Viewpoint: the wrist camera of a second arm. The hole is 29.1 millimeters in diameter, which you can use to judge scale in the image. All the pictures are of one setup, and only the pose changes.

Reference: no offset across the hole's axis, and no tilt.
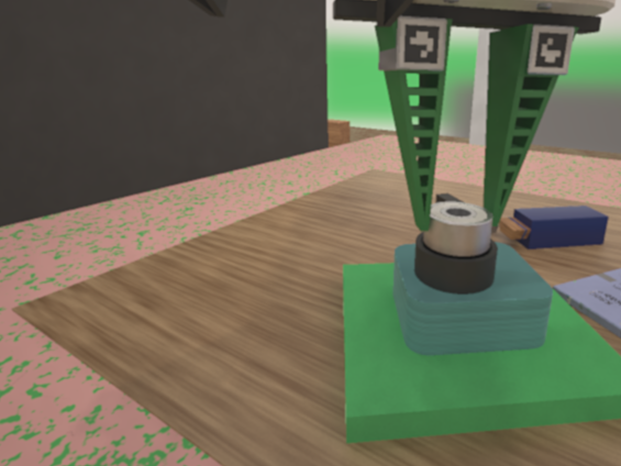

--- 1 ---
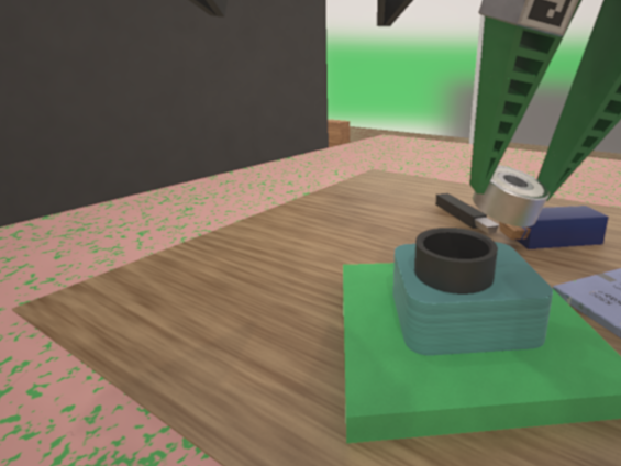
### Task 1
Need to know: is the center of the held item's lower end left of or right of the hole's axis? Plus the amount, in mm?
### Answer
18.9 mm right
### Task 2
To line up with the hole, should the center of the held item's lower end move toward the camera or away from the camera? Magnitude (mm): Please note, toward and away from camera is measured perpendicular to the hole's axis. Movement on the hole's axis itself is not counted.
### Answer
9.6 mm toward
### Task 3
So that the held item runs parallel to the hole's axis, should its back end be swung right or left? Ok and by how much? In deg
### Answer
14.5° left
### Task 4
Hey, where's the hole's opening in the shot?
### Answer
(455, 242)
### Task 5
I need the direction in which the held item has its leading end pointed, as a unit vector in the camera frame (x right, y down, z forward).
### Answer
[-0.23, 0.86, 0.45]
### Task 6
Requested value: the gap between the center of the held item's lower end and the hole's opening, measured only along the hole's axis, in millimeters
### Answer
15.8
